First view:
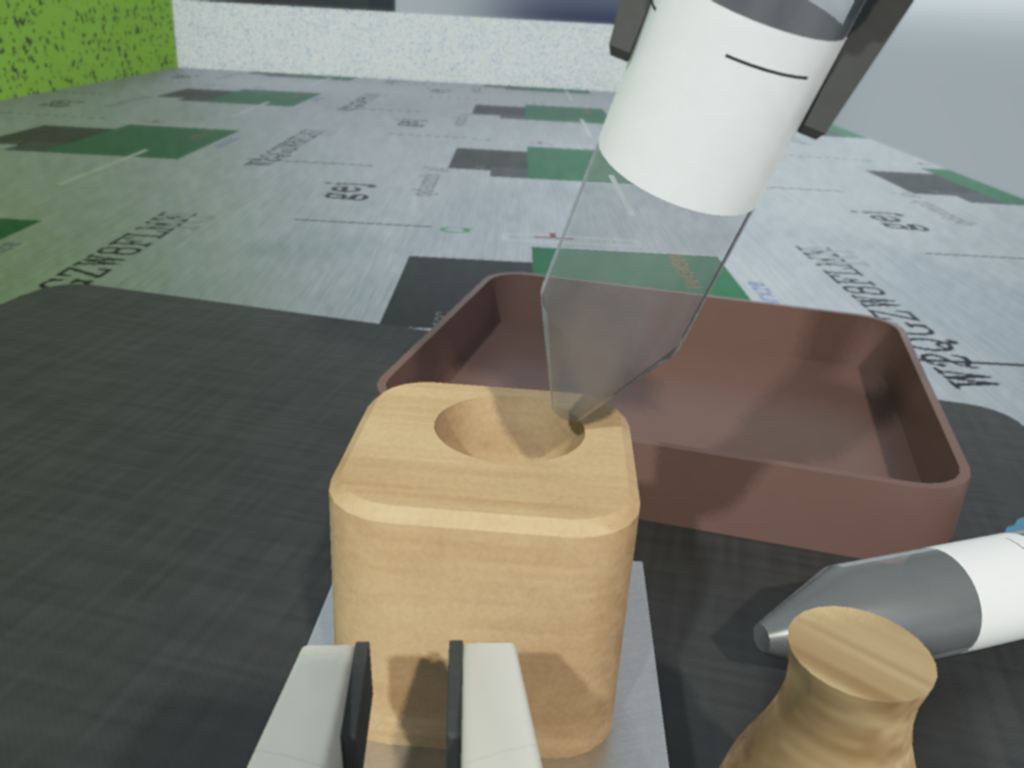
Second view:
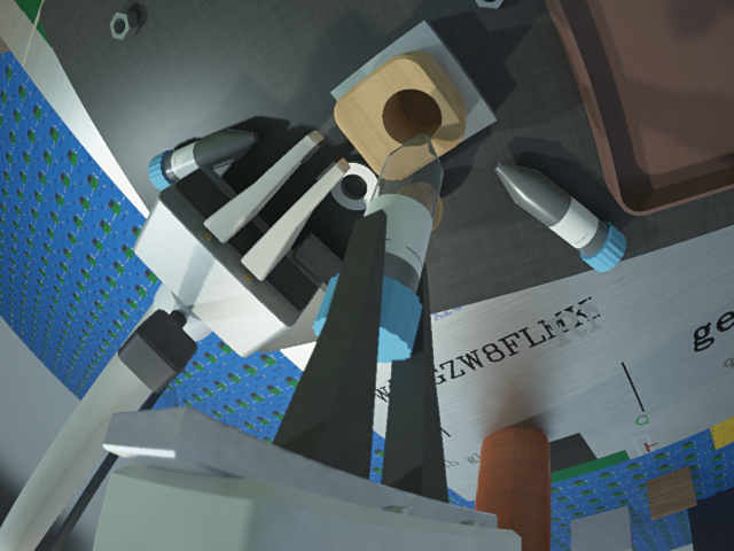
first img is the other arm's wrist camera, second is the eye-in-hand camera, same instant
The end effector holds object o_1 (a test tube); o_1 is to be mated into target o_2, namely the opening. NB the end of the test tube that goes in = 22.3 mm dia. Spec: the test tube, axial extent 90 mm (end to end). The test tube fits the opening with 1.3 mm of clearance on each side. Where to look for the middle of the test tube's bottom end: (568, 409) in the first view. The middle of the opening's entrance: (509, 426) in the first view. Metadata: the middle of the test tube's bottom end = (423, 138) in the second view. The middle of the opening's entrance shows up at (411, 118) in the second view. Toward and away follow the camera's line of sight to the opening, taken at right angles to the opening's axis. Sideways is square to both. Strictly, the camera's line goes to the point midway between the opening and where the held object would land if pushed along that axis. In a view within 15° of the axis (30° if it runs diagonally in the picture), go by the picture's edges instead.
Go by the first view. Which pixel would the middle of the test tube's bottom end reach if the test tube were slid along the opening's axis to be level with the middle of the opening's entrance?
(566, 432)
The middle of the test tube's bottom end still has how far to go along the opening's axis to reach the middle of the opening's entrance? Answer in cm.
0.4 cm
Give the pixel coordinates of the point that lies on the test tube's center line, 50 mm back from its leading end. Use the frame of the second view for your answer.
(395, 230)
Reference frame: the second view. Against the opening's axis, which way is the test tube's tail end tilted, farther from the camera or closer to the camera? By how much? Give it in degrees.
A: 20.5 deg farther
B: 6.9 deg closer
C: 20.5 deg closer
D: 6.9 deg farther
A
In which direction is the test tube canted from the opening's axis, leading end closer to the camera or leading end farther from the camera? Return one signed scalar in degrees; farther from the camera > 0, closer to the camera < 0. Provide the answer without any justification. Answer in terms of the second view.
-20.5
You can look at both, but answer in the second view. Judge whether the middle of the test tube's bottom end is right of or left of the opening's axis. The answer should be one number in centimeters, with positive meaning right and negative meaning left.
+0.8
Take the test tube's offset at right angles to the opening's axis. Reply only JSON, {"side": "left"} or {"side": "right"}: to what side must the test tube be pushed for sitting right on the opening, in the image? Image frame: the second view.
{"side": "left"}
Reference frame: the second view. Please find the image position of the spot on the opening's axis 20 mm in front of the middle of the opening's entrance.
(403, 129)
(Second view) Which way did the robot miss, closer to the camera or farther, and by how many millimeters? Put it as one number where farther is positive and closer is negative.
+4 mm
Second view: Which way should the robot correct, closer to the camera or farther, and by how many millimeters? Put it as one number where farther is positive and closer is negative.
-4 mm
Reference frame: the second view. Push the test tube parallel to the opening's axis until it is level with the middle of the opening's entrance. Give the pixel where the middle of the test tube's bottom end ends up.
(424, 136)
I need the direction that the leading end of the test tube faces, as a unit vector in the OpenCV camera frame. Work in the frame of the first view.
[-0.29, 0.73, 0.62]
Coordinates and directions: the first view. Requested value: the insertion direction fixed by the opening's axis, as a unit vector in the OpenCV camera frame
[-0.05, 0.92, 0.40]
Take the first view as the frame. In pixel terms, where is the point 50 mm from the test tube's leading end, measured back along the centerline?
(696, 128)
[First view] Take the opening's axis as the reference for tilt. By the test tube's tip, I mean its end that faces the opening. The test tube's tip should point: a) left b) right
b
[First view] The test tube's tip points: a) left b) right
a
